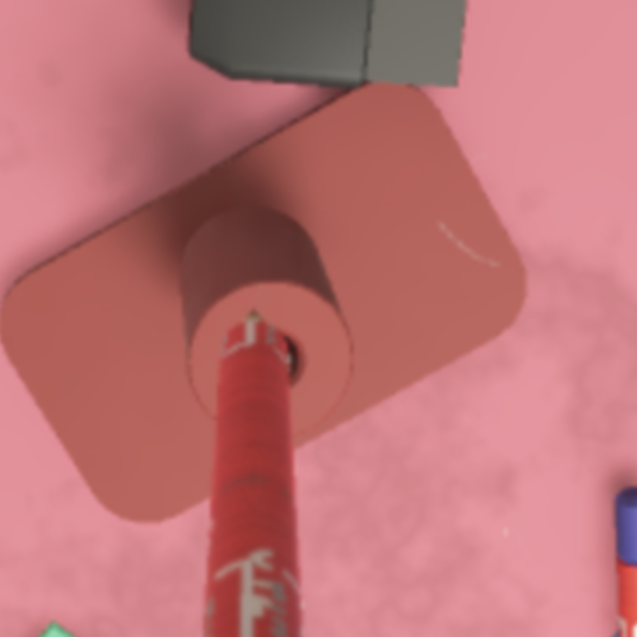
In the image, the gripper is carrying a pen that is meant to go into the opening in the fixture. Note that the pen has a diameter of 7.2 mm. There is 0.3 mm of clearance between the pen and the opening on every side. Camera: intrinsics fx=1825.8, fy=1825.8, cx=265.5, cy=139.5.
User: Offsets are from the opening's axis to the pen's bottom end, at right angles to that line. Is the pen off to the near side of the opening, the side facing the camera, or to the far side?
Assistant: near
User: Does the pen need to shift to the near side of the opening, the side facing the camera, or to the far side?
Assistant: far
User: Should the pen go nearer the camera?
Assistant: No
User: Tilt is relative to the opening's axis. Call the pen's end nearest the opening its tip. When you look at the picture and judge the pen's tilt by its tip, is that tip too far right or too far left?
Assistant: The tip is too far right.
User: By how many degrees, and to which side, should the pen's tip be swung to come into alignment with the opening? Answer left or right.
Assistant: 3.5 degrees, left
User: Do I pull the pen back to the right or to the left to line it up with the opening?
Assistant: right
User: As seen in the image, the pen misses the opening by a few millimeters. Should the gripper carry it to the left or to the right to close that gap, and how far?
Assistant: To the right, 1 mm
